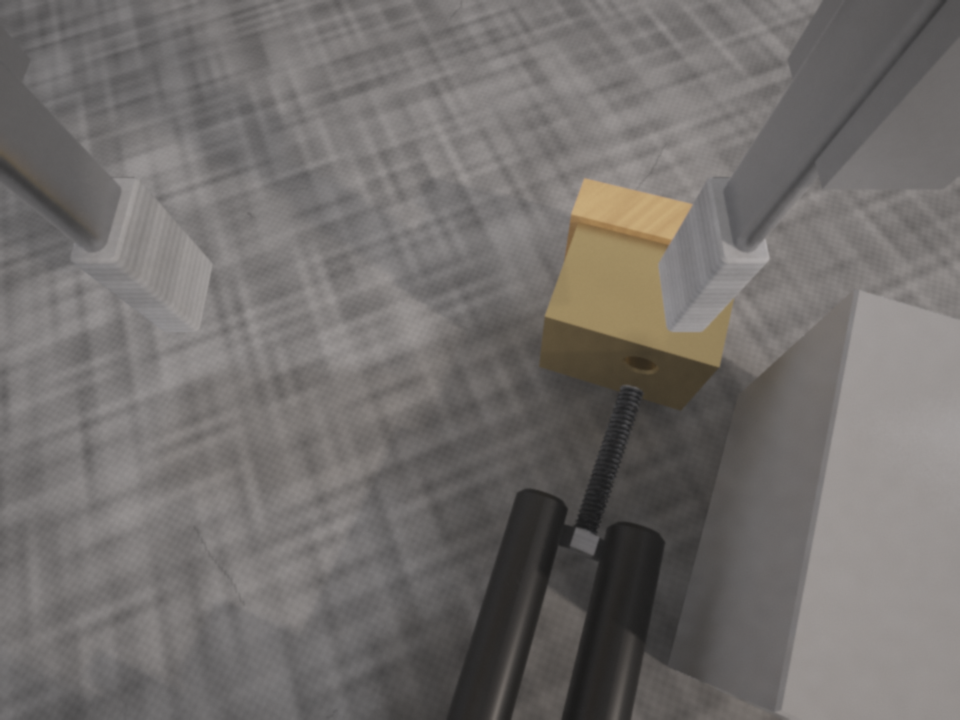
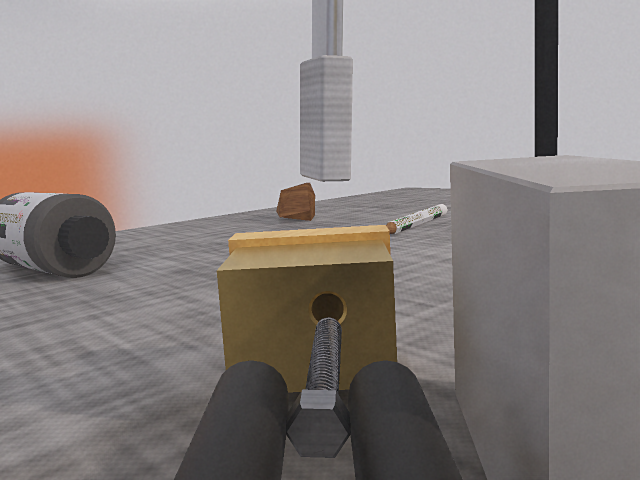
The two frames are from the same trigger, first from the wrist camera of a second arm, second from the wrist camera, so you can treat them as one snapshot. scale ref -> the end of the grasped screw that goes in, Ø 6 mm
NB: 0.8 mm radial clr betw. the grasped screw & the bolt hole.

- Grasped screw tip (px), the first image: [632, 389]
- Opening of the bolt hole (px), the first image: [639, 365]
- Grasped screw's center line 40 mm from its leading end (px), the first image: [579, 547]
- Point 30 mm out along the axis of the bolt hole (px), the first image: [608, 480]
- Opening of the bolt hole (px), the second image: [327, 309]
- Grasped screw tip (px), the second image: [328, 329]
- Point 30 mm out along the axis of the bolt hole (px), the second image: [327, 358]
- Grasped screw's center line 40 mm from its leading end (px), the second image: [317, 427]
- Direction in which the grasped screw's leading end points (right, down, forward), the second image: [0.06, -0.22, 0.97]
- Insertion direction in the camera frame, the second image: [0.02, -0.16, 0.99]
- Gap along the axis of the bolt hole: 5.5 mm
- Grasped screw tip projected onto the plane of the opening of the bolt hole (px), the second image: [328, 321]
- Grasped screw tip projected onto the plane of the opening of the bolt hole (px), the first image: [637, 370]
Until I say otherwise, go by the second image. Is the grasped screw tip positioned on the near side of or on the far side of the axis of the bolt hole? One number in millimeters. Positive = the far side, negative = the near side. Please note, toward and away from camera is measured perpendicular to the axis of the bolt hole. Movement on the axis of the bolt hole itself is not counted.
+2.9
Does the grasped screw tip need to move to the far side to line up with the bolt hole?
No
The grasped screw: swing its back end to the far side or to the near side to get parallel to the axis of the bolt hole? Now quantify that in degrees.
Near side, 4°
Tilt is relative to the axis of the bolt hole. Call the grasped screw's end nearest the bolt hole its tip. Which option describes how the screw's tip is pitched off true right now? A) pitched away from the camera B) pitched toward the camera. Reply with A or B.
B
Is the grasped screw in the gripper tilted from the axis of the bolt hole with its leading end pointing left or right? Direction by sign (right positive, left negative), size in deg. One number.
+2
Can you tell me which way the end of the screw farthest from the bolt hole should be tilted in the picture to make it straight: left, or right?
Right
